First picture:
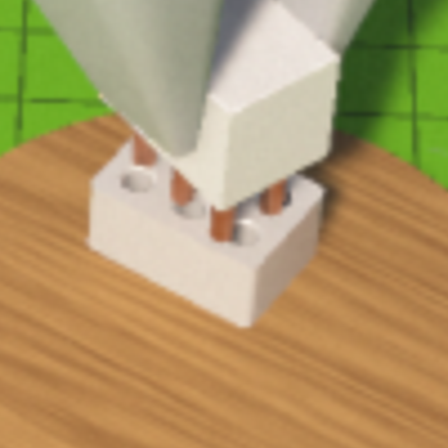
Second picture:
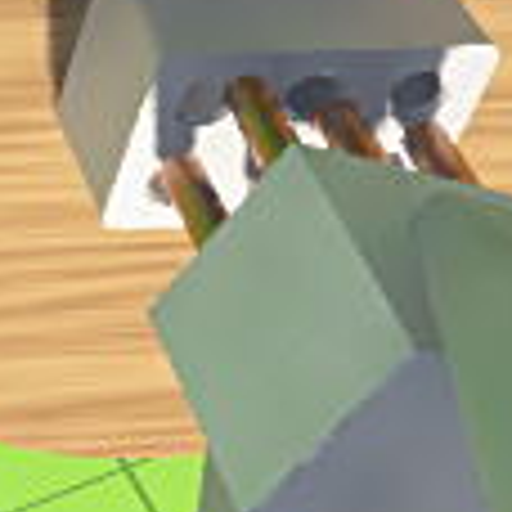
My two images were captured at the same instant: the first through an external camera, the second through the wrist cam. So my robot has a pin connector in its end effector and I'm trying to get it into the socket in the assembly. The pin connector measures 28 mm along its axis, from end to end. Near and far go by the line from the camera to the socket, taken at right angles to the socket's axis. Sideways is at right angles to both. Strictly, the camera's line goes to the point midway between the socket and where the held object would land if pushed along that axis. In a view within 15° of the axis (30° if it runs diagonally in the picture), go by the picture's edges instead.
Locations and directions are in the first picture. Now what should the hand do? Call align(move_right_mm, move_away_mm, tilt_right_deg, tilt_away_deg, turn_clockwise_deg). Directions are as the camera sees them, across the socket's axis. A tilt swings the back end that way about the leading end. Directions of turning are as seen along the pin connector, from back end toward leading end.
align(0.1, 0.3, 0, 0, -19)
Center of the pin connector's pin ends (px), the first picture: (206, 183)
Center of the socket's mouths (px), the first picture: (207, 187)
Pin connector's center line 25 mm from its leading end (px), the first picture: (219, 42)
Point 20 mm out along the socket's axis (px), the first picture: (217, 75)
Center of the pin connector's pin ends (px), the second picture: (301, 152)
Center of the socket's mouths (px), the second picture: (296, 139)
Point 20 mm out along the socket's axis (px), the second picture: (422, 355)
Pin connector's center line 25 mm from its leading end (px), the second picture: (464, 433)
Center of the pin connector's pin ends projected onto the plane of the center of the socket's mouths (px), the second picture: (295, 142)
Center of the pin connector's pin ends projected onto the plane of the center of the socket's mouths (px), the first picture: (206, 188)
